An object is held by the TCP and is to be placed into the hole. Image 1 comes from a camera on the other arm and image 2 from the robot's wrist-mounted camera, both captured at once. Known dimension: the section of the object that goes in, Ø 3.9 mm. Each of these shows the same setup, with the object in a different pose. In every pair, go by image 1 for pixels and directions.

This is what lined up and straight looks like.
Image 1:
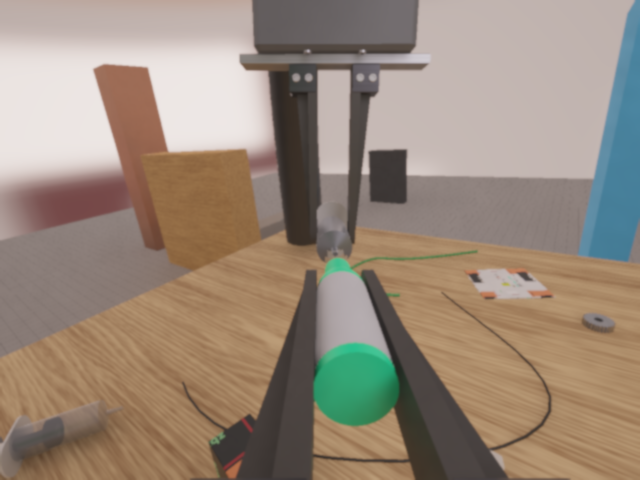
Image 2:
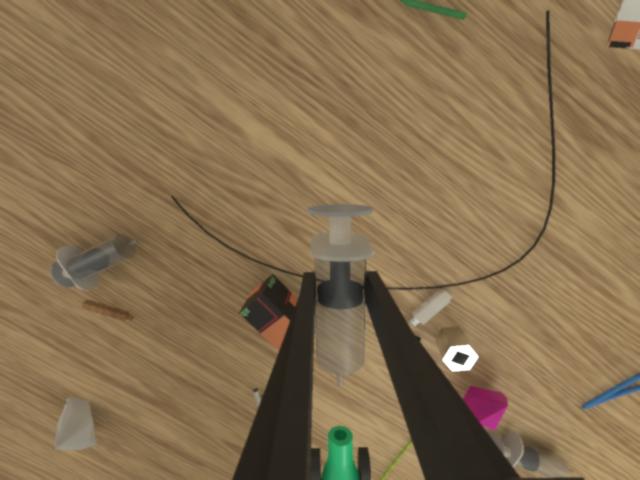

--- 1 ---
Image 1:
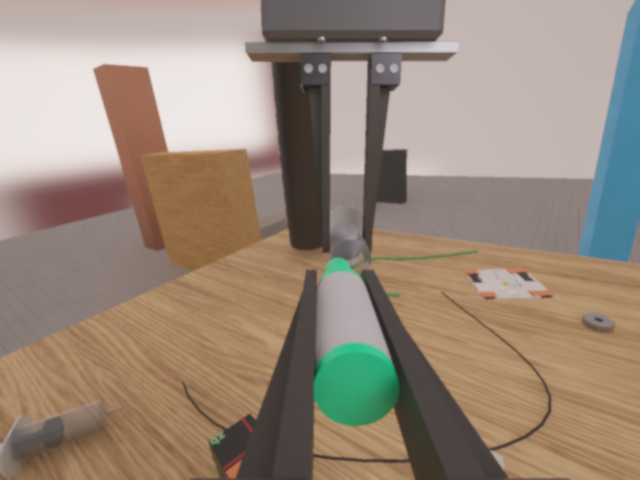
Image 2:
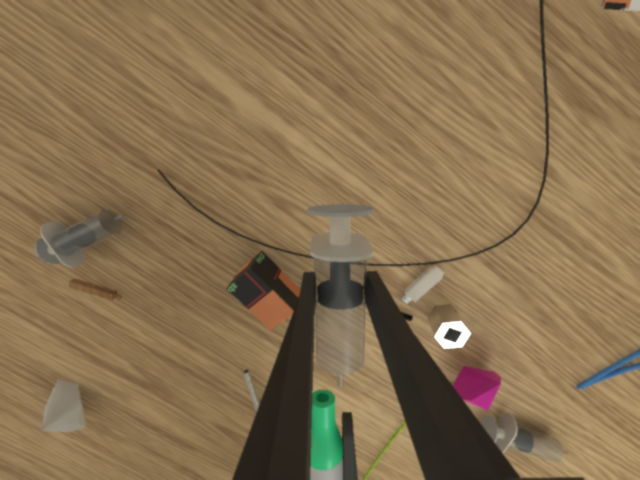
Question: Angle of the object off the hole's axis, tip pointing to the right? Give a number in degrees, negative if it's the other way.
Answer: 0

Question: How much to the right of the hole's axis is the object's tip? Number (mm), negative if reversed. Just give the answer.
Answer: 8
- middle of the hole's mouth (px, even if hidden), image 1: (337, 269)

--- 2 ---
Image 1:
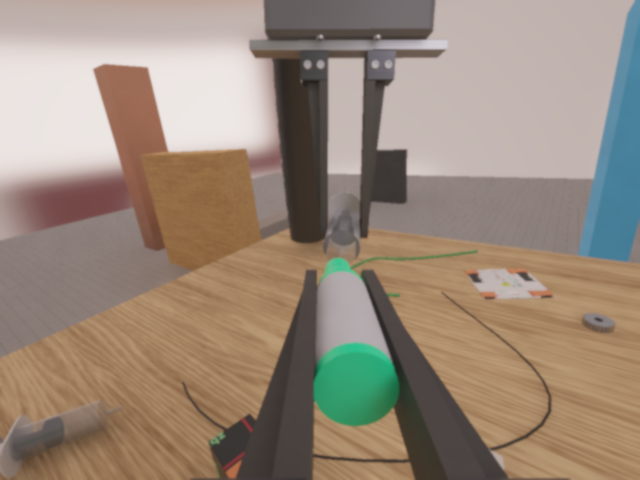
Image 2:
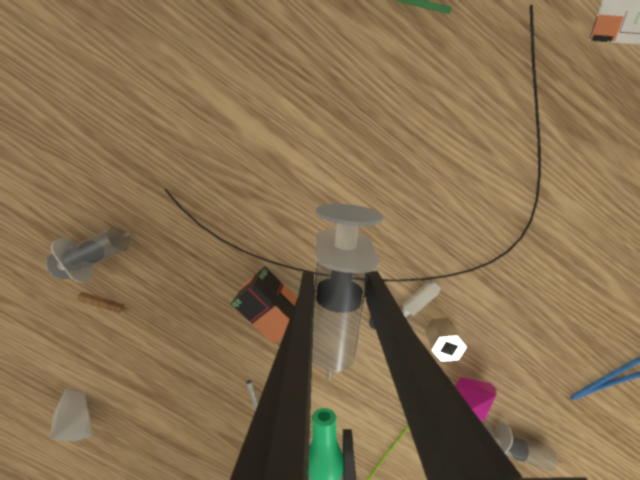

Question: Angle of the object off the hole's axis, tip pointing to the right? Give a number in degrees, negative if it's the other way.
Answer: -7

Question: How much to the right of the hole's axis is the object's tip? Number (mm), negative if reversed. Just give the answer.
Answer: 3
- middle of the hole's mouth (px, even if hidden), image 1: (337, 269)

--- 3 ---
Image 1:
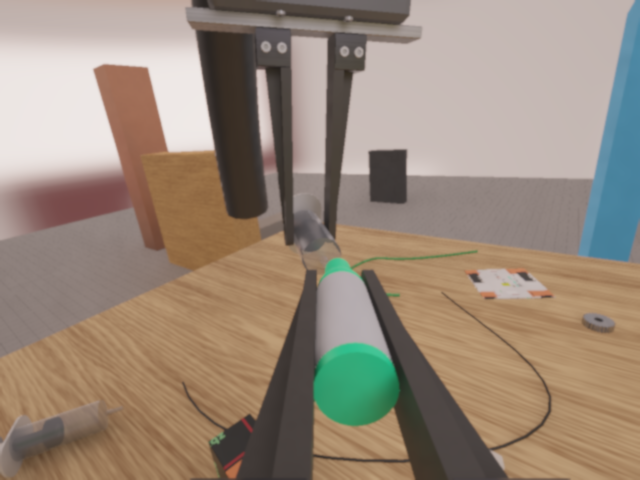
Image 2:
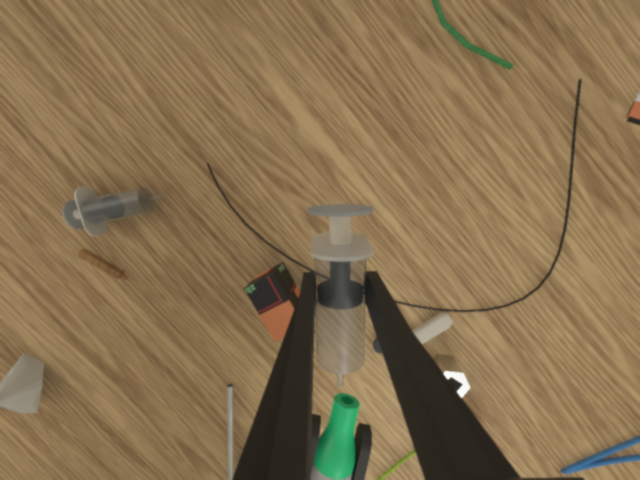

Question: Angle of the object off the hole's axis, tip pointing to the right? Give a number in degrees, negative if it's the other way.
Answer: 12

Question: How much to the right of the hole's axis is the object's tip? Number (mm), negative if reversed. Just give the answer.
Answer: -5
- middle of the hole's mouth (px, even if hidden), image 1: (337, 269)
